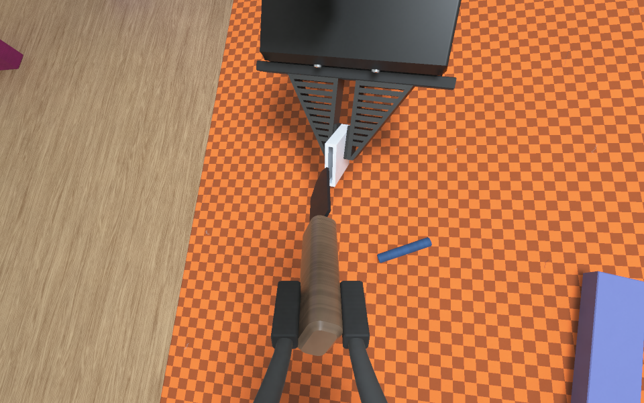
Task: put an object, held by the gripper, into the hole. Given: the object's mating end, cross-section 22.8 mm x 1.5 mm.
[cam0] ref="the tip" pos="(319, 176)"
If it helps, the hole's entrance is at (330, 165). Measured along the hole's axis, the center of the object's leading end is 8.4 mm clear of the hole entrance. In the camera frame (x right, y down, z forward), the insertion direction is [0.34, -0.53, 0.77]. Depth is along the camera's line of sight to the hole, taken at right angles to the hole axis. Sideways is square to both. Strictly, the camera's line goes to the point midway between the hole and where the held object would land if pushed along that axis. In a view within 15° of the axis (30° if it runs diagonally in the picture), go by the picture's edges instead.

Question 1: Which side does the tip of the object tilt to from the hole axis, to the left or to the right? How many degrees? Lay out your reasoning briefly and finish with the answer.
Tip at (319, 176)
50 mm back along its center line: (319, 232)
If it were straight, that would be at (282, 227)
The difference has a component of 32.6 px to the right
At about 2.16 px/mm, that's 32.6 / 2.16 = 15.1 mm
Its tail end leans asin(15.1 / 50) = 18° that way, so its tip points to the left
So: left, 18 degrees

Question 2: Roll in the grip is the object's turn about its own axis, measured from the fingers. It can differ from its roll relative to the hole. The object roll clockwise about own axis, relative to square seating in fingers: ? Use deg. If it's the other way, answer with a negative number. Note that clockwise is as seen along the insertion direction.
24

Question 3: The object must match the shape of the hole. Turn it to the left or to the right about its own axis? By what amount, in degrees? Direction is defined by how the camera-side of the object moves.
left, 24 degrees

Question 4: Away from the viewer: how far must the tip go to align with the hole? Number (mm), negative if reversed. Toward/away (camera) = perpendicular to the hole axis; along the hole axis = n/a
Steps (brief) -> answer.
Tip at (319, 176), hole at (330, 165)
Gap along the axis ≈ 8.4 mm
Pushed straight in, it lands at (324, 169)
Its miss has a component of 6.8 px away from the viewer
Scale that way ≈ 1.4 px/mm
Offset = 6.8 / 1.4 = 4.9 mm
So: -4.9

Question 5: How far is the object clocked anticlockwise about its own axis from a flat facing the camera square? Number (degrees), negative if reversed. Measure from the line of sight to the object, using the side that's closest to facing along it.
-23

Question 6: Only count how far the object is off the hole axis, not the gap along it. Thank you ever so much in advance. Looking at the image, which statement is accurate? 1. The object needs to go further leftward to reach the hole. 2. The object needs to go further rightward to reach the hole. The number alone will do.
2

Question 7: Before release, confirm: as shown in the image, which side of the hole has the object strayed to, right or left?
Left

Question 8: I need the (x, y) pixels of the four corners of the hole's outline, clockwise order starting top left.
(328, 146), (333, 147), (332, 183), (327, 182)

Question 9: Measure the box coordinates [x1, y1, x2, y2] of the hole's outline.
[327, 146, 333, 183]

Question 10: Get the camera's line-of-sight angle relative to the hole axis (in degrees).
33 degrees

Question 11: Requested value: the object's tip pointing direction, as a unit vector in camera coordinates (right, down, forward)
[0.00, -0.58, 0.82]
